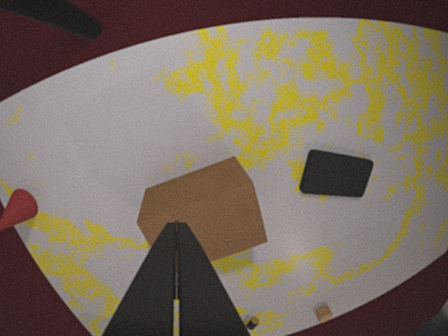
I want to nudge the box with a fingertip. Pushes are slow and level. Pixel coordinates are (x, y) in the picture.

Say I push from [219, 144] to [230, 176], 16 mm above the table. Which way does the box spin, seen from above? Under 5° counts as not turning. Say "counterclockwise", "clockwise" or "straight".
clockwise

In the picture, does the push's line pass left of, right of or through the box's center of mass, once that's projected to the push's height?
Right of it

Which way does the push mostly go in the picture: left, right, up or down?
down
